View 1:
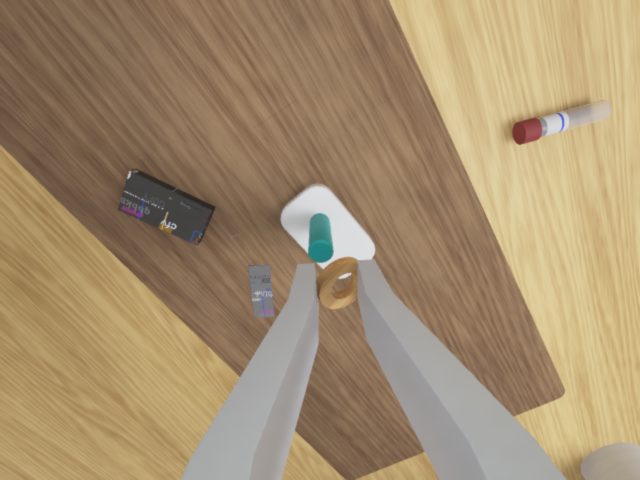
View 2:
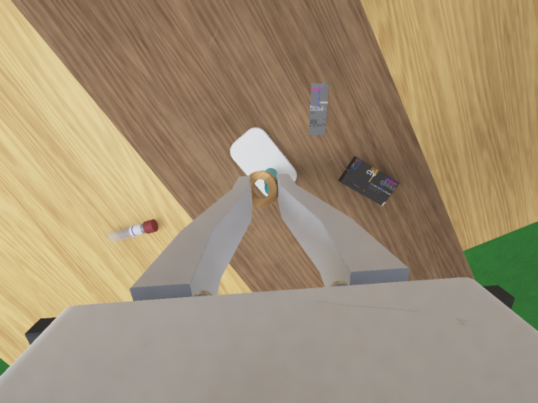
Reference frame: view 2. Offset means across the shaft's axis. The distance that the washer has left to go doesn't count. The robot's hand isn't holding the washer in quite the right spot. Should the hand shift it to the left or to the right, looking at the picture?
It should shift it to the right.

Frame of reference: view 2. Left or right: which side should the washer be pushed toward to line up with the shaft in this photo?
right

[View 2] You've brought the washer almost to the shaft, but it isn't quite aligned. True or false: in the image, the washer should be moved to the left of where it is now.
False

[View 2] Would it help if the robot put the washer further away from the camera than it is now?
Yes

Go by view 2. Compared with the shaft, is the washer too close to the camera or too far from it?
Too close

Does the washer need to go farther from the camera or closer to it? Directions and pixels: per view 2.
Farther from the camera, by 6.9 mm.

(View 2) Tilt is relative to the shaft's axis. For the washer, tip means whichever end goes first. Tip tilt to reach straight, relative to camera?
12° toward the camera.

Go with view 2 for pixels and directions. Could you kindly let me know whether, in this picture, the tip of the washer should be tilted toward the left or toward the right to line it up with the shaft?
The tip should be tilted toward the left.

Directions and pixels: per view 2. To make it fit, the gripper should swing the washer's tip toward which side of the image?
Left
